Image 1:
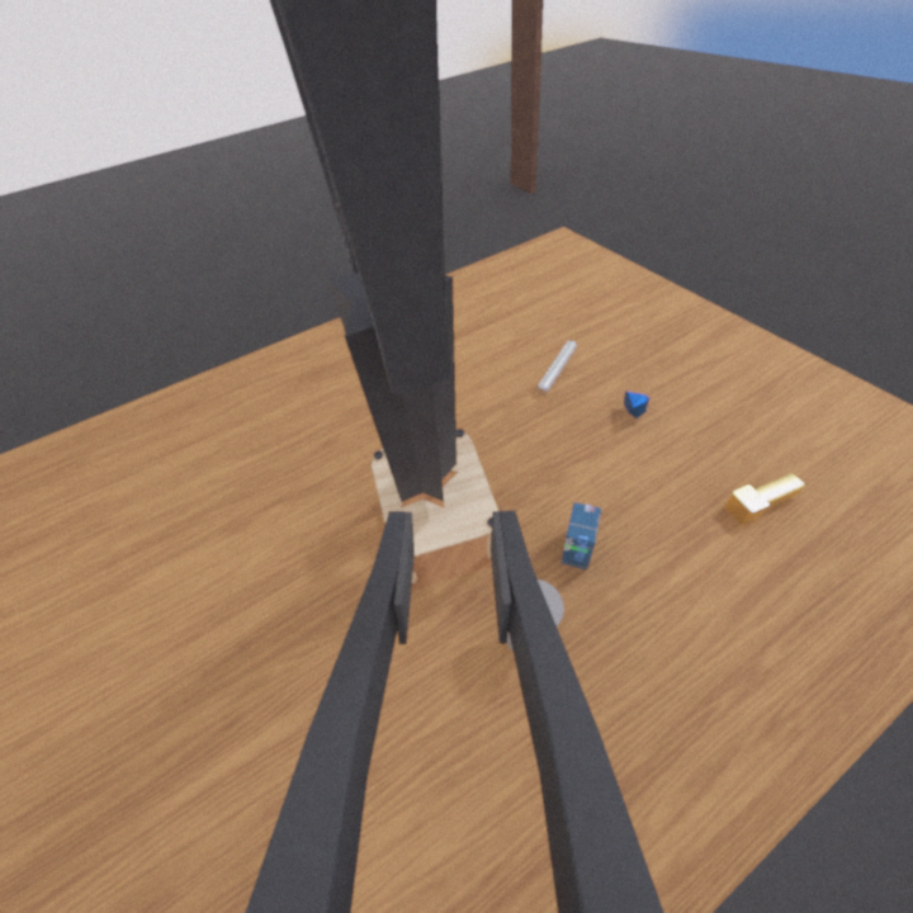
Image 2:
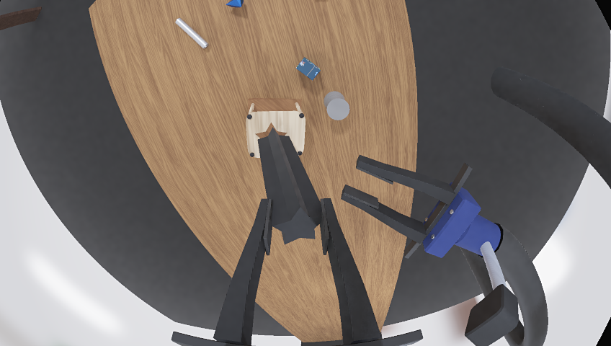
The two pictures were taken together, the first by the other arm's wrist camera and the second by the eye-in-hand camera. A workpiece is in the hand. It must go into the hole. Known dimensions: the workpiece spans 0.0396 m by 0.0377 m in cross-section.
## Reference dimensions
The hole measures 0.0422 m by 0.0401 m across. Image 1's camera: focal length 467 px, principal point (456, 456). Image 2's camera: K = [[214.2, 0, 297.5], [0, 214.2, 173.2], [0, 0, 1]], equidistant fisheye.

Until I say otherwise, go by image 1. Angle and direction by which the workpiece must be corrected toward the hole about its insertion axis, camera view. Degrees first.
2° clockwise

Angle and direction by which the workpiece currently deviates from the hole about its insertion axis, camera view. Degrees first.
2° counterclockwise

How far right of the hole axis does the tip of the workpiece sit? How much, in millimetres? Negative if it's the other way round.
0.1

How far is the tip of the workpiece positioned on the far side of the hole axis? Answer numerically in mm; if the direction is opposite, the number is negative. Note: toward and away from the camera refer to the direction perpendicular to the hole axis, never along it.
-2.6

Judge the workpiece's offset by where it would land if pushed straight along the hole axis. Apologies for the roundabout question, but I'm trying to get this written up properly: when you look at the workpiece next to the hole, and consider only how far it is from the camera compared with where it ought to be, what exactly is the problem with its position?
It's too close to the camera

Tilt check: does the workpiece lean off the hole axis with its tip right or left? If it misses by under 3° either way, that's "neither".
neither

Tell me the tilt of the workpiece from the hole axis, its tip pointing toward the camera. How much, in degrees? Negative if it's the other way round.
-6

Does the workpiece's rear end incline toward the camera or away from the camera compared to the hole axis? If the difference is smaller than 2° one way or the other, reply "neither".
Toward

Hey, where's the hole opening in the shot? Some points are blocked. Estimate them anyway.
(424, 481)

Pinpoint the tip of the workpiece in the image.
(423, 475)

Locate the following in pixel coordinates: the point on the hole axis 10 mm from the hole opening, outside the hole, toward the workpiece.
(422, 473)

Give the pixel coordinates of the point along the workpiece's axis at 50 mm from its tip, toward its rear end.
(415, 434)

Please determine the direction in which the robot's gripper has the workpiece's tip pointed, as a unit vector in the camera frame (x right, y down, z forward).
[0.01, 0.43, 0.90]

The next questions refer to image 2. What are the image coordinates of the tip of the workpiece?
(273, 142)

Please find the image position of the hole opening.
(271, 138)

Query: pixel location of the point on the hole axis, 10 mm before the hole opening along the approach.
(271, 141)

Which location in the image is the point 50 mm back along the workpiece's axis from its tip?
(279, 162)

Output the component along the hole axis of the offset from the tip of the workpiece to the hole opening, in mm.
12.6 mm

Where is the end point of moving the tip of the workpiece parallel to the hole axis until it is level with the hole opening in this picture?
(273, 138)

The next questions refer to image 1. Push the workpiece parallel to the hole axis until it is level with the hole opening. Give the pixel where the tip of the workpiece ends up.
(425, 485)
